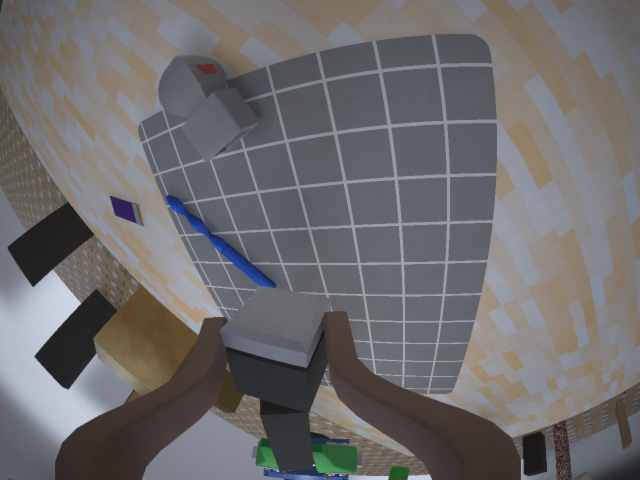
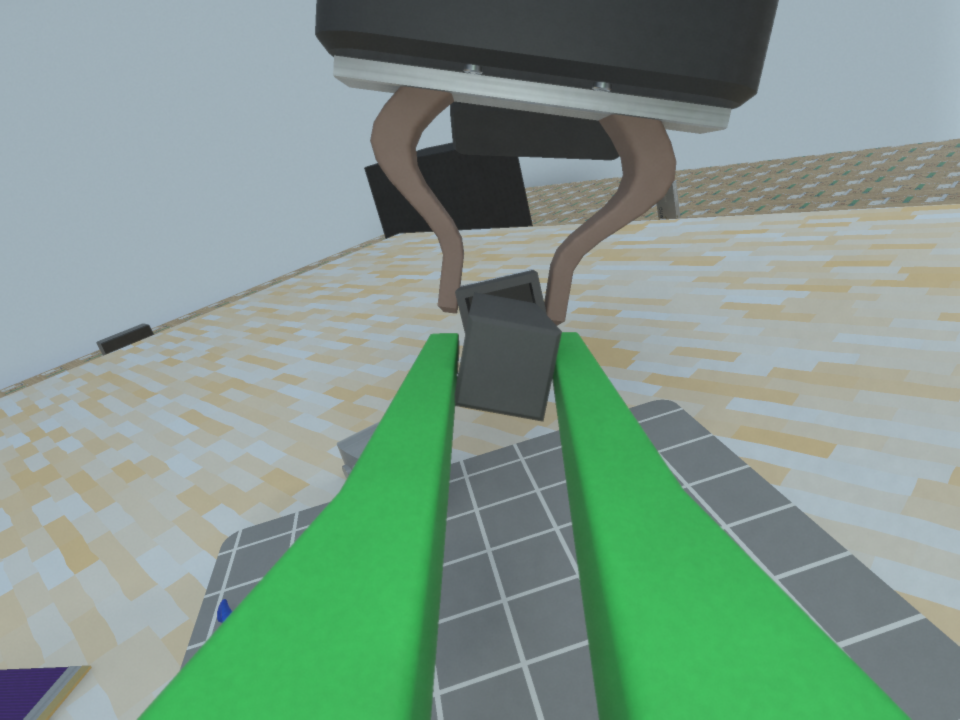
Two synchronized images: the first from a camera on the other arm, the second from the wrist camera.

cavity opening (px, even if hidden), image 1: (285, 375)
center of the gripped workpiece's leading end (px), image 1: (282, 394)
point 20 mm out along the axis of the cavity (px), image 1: (289, 407)
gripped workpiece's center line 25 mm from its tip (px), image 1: (289, 427)
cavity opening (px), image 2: (505, 323)
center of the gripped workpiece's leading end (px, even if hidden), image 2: (499, 328)
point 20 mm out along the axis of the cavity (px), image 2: (506, 332)
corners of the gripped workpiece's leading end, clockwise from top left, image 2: (476, 295), (532, 305), (521, 360), (467, 350)
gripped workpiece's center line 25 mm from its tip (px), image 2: (501, 342)
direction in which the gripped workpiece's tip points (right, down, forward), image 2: [0.01, -0.18, 0.98]
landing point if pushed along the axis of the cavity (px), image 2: (499, 323)
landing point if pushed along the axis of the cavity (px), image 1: (279, 375)

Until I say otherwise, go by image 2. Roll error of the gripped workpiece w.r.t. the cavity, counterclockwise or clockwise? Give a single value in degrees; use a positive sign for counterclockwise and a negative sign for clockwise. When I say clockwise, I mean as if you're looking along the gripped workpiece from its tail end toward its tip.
-23.6

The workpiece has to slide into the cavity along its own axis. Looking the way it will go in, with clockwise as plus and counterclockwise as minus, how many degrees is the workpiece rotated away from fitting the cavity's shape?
+23.6°

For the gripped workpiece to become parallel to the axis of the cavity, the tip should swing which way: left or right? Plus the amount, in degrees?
0.9° right

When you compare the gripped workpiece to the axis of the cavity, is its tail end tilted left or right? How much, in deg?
0.9° right

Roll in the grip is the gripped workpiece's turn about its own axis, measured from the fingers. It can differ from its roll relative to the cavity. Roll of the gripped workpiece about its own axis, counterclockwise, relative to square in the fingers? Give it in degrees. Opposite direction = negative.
-11.1

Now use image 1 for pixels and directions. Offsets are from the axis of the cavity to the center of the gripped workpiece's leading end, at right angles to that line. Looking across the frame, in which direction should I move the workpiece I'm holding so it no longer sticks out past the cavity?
To the right.
